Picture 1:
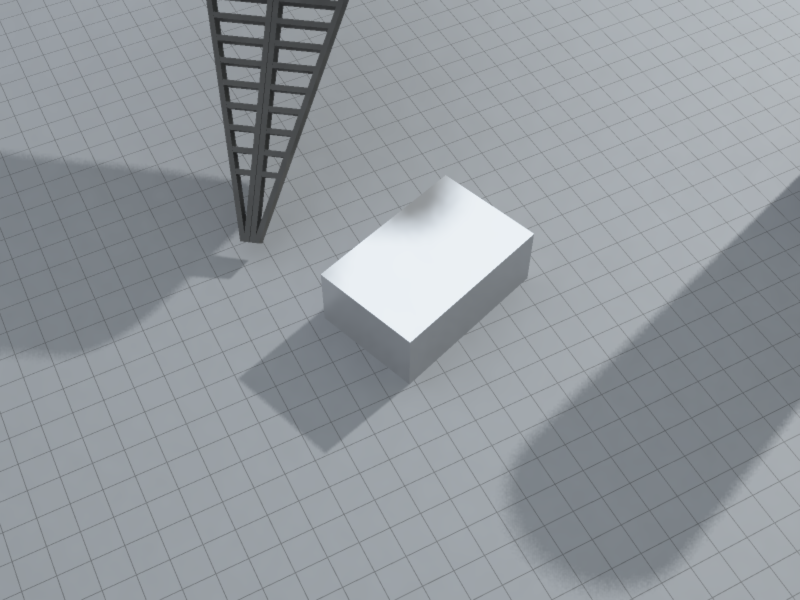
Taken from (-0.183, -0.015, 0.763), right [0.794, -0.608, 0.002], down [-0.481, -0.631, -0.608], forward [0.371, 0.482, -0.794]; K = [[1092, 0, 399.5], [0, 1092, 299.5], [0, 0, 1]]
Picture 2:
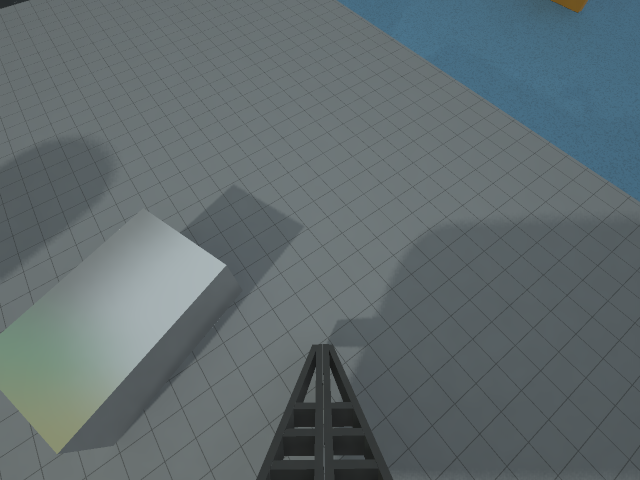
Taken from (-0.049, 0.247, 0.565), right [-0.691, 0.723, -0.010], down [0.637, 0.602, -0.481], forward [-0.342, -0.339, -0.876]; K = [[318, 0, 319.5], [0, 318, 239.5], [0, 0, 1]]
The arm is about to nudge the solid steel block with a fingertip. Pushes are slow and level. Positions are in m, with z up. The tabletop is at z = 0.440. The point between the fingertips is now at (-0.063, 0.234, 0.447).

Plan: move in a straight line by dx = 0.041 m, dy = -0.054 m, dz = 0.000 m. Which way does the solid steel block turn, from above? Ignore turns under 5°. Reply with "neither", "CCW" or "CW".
neither

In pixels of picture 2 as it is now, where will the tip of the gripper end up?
(141, 330)
